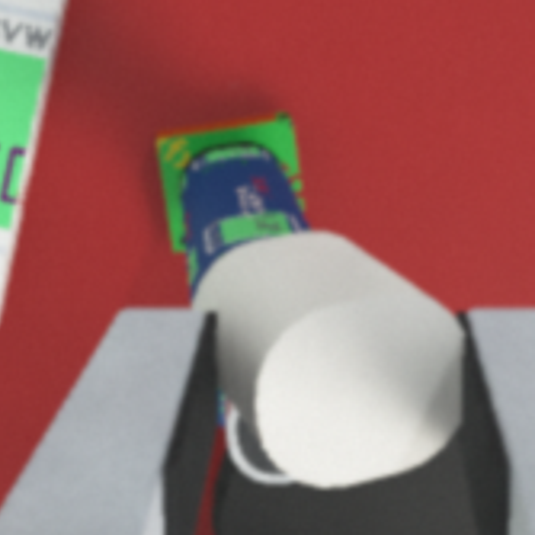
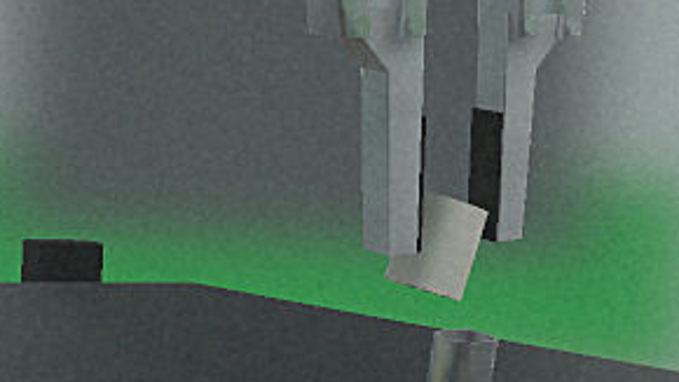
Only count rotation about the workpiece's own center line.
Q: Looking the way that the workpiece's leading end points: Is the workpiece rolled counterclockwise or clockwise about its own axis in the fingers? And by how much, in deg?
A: counterclockwise, 4°
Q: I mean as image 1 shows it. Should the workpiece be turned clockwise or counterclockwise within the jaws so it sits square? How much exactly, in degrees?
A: clockwise, 4°
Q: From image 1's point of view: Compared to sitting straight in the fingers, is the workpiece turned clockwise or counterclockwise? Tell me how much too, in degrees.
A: counterclockwise, 4°
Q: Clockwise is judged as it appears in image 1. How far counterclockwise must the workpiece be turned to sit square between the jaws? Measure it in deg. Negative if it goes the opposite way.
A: -4
